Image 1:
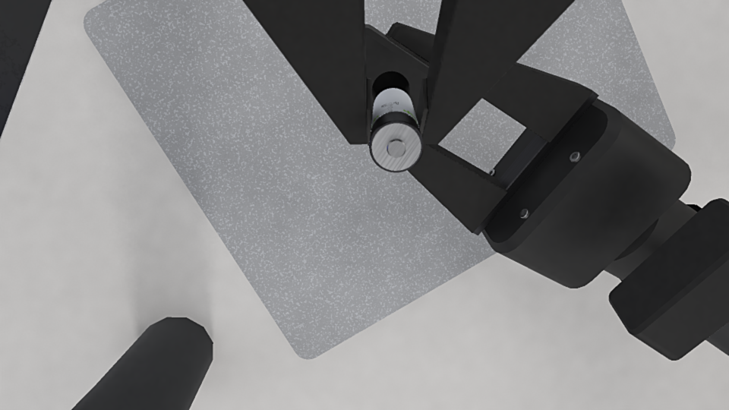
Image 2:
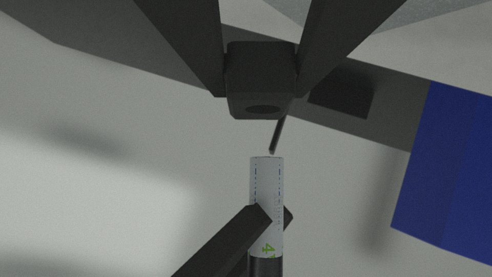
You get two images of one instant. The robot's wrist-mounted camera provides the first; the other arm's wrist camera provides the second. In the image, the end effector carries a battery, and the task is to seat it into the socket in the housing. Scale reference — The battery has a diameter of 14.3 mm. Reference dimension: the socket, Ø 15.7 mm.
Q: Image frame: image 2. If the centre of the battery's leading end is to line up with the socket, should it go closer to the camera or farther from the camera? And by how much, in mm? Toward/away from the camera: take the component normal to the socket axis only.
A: 0.9 mm farther

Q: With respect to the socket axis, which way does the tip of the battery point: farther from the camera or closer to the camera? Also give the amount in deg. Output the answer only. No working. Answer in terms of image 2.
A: 2° closer

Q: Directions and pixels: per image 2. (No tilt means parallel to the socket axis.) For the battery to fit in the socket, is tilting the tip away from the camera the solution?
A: Yes
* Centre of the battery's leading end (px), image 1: (392, 107)
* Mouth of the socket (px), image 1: (390, 91)
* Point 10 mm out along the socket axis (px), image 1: (391, 96)
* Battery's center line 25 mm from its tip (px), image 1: (394, 124)
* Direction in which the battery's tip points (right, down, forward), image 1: [0.04, -0.41, 0.91]
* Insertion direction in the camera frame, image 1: [0.02, -0.44, 0.90]
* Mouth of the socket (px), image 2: (262, 109)
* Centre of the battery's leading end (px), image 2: (266, 157)
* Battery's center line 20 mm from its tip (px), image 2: (266, 205)
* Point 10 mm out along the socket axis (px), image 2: (262, 132)
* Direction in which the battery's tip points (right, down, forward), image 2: [0.02, -0.99, 0.12]
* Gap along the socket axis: 20.9 mm
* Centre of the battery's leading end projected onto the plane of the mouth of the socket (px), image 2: (266, 109)
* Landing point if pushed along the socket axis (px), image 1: (390, 95)

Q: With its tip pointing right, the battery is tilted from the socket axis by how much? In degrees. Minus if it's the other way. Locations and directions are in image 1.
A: 1
